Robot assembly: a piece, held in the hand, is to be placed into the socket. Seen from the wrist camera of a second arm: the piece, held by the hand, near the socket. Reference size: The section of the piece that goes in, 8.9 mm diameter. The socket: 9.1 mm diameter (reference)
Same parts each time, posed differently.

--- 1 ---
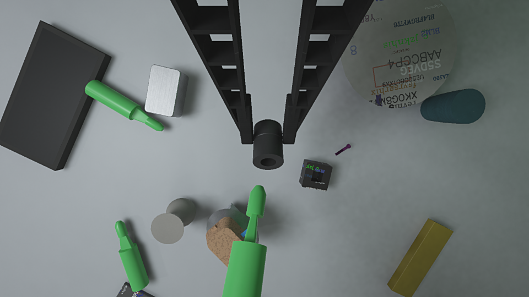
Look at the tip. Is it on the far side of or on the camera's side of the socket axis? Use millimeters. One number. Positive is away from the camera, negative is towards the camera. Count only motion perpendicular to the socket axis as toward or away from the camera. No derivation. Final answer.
1.7

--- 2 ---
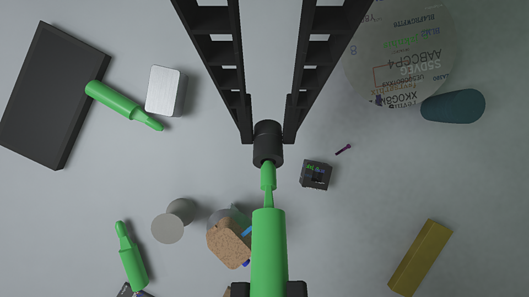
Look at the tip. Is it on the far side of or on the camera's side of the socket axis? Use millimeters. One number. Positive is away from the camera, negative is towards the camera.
0.0

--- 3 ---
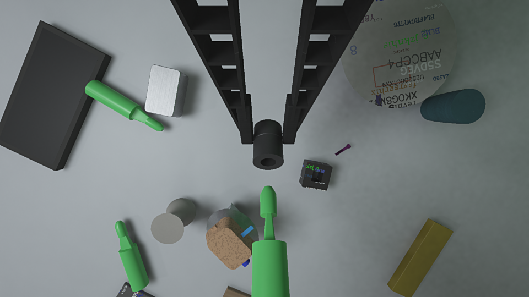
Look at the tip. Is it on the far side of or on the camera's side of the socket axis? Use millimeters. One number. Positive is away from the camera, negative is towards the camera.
4.7

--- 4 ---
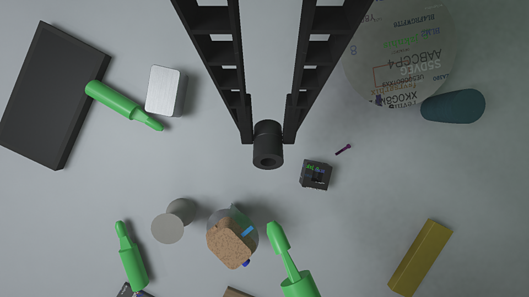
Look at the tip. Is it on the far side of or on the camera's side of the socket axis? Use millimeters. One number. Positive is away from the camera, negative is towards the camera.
12.4
